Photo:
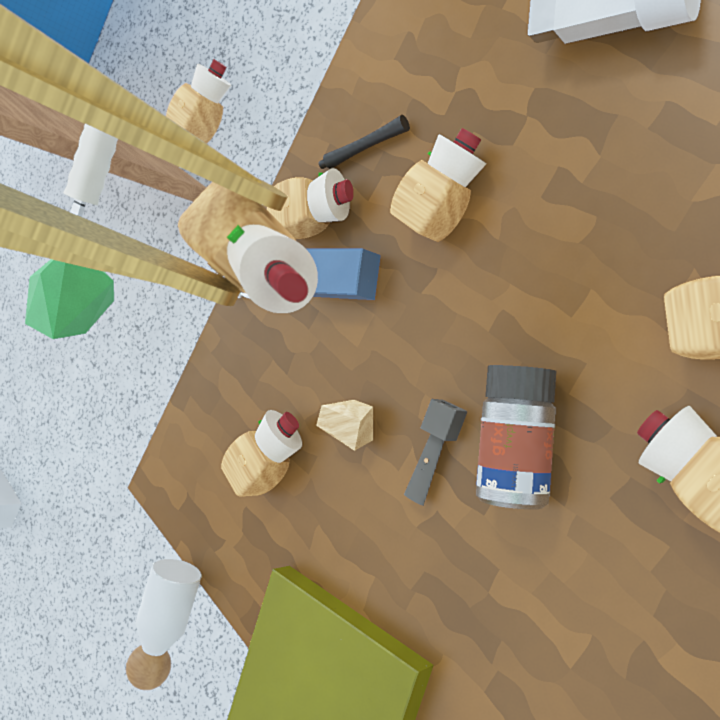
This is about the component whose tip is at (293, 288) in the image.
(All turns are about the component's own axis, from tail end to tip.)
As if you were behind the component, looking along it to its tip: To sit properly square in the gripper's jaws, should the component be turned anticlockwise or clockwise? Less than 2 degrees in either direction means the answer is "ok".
clockwise

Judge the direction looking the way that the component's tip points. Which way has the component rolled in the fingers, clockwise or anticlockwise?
anticlockwise
